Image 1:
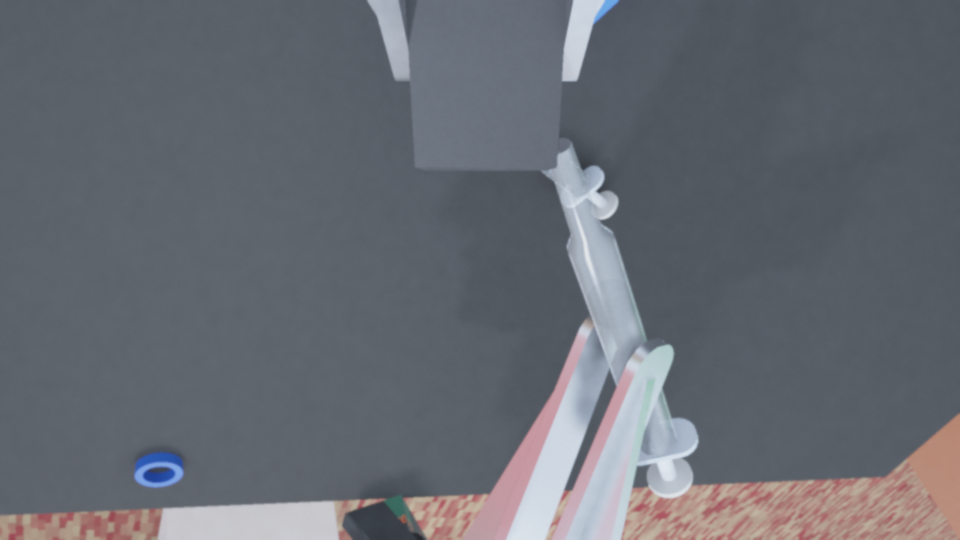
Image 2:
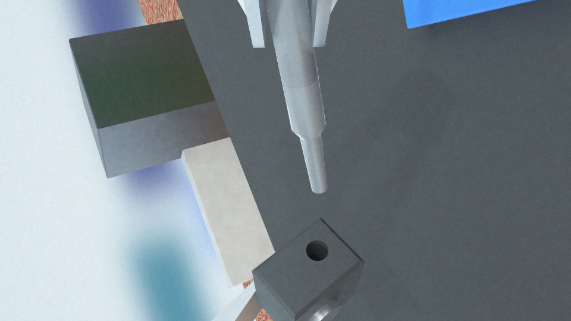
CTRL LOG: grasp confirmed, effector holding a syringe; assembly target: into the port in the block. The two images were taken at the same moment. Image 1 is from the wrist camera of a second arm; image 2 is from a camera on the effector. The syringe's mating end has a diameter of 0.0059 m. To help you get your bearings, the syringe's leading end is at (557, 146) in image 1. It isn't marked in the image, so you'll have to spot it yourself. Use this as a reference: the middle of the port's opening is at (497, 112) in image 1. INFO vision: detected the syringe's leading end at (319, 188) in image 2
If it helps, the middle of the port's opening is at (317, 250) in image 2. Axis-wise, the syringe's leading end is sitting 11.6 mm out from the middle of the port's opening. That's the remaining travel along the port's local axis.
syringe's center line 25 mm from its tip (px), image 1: (593, 250)
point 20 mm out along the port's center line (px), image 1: (496, 219)
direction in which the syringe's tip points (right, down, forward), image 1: [-0.32, -0.71, -0.63]
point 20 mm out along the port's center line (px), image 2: (319, 219)
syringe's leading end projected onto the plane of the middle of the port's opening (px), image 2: (318, 207)
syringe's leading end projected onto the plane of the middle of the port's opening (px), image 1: (561, 84)
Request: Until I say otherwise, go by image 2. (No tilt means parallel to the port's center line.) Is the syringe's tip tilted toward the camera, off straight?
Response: Yes.
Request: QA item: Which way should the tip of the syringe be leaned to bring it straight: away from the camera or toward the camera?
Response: The tip should be leaned 16° away from the camera.
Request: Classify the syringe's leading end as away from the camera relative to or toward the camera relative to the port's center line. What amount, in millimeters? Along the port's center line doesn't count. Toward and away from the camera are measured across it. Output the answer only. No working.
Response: 14.8 mm away
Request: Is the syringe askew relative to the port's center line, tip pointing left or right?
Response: right
